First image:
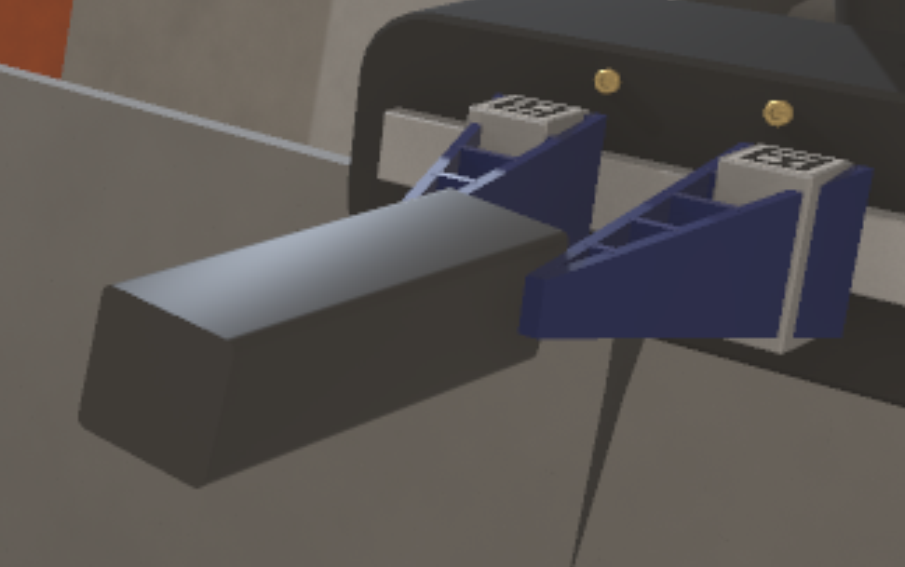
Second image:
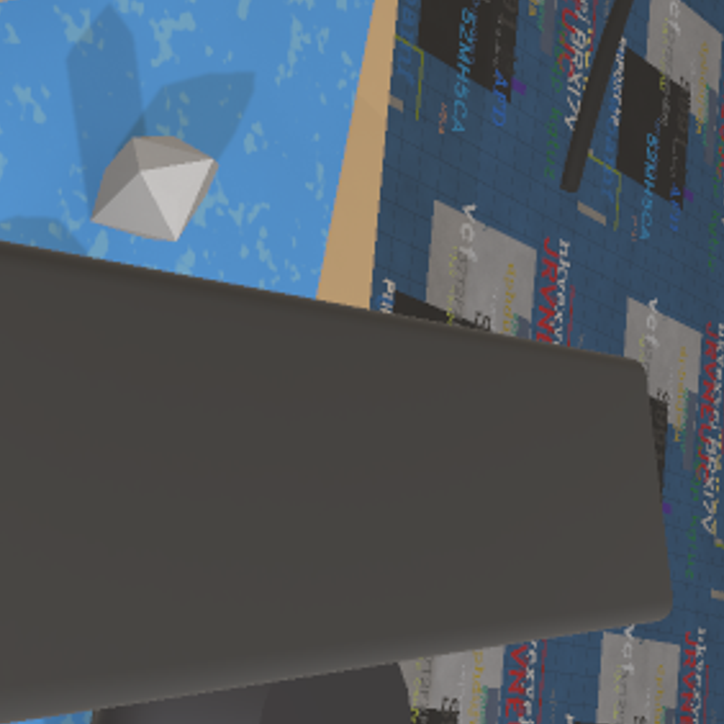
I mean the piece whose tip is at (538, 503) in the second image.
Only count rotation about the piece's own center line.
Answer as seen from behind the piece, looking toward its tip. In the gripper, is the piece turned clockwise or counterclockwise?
Counterclockwise

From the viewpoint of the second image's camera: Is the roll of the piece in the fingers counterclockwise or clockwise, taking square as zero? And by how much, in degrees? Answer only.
Counterclockwise, 7°

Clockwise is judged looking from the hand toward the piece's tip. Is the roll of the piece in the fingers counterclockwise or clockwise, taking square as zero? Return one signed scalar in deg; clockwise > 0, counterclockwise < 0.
-7

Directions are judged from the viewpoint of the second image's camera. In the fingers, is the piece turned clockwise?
No
